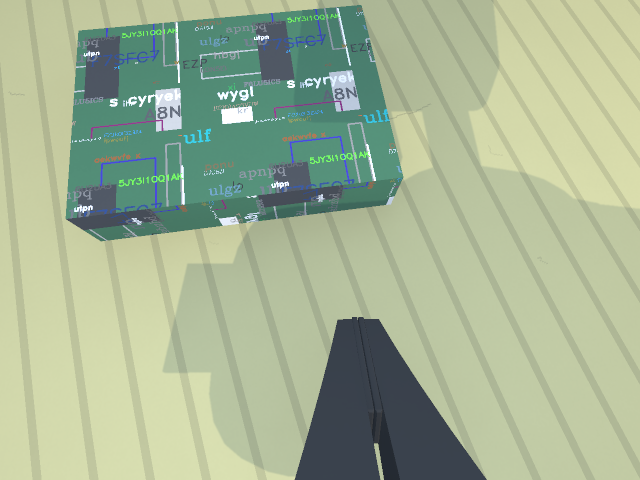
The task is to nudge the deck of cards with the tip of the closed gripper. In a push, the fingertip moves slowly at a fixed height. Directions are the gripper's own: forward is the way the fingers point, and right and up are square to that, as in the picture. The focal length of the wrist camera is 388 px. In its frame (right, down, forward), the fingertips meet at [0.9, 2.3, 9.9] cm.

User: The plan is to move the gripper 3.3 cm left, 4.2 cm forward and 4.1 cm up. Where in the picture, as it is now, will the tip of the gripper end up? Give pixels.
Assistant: [238, 133]

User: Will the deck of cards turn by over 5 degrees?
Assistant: No

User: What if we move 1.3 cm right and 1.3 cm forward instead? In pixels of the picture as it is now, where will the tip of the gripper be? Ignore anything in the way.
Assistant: [395, 300]

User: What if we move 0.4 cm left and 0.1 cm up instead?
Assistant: [341, 327]

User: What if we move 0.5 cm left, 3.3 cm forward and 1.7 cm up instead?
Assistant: [333, 218]

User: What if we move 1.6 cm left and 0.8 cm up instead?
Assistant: [294, 307]
